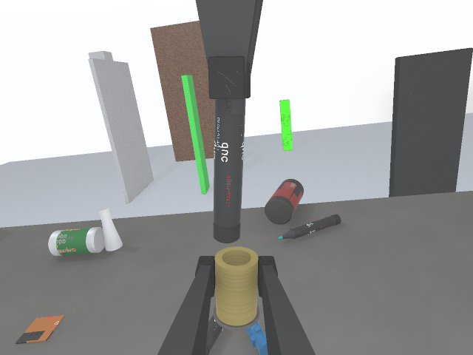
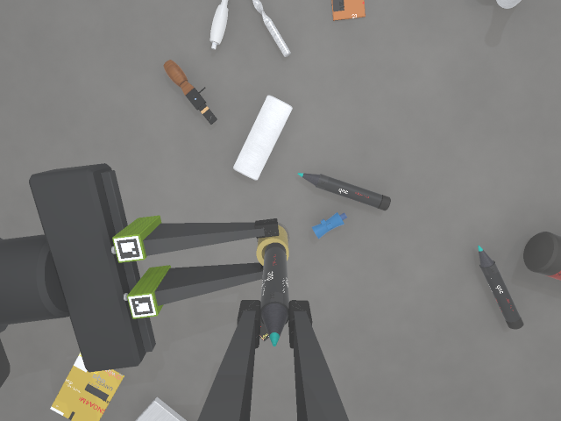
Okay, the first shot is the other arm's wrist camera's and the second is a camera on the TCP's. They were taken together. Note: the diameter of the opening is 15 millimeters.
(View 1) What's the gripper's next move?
Shift the gripped marker 0.0050 m right and 0.0026 m toward the camera. Then guide it straight in.
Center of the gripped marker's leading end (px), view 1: (226, 237)
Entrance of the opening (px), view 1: (236, 257)
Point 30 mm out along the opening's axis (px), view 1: (236, 202)
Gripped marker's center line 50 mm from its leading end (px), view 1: (229, 139)
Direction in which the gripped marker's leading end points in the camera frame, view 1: [-0.03, 0.96, 0.28]
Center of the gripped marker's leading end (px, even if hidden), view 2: (275, 251)
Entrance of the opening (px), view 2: (272, 253)
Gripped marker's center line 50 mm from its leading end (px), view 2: (275, 291)
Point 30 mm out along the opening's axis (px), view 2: (272, 272)
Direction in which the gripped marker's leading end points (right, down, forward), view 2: [-0.01, -0.29, 0.96]
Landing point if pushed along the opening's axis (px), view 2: (275, 246)
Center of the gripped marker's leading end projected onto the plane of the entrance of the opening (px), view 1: (226, 254)
